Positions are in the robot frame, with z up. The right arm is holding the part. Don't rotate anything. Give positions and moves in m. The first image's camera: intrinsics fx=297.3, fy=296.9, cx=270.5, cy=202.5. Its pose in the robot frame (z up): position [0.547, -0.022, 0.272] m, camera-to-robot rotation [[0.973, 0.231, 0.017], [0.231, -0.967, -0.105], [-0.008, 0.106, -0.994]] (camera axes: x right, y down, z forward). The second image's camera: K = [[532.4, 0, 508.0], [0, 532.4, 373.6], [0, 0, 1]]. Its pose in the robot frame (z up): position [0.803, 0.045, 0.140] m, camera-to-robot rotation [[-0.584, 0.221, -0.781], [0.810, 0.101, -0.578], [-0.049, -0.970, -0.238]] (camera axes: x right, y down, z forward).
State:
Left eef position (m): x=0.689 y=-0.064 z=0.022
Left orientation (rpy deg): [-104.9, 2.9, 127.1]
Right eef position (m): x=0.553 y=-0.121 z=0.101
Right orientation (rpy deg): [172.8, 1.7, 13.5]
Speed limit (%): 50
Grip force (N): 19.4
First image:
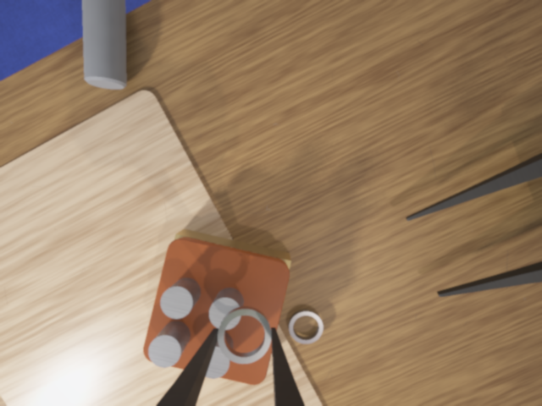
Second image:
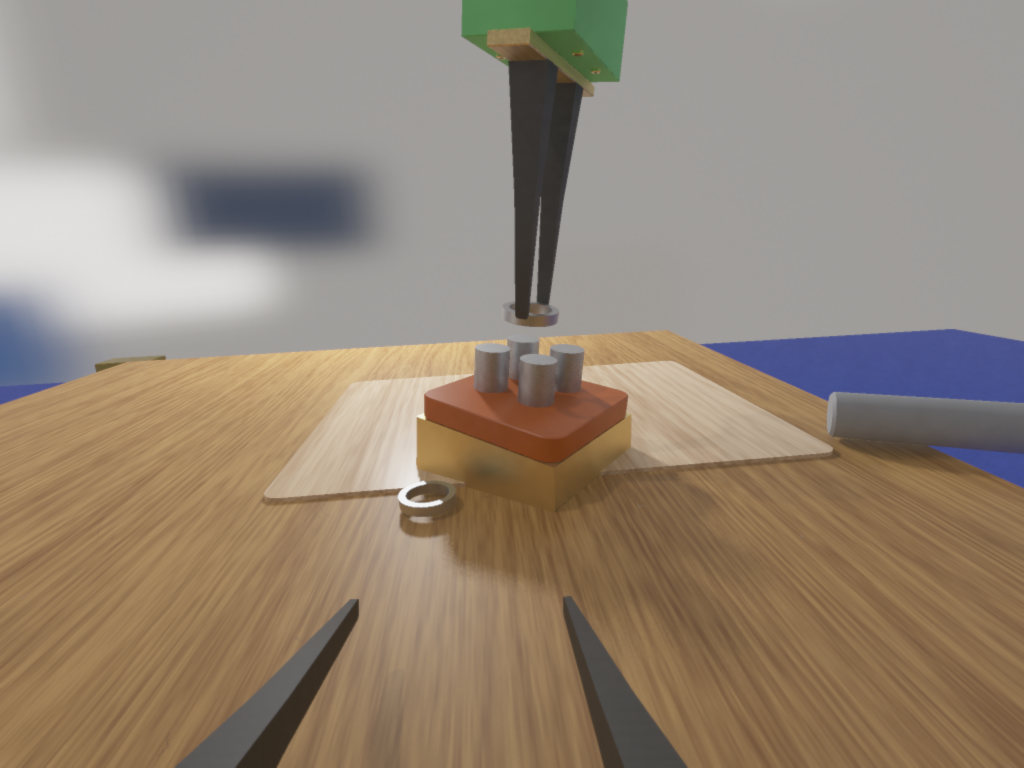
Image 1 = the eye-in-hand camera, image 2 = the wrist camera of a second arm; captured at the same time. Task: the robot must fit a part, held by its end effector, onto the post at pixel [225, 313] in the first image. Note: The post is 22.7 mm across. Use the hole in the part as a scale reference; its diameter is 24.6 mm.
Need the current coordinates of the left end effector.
x=0.689 y=-0.064 z=0.022
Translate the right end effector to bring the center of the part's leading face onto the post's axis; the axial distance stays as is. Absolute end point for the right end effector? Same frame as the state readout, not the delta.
x=0.537 y=-0.123 z=0.101
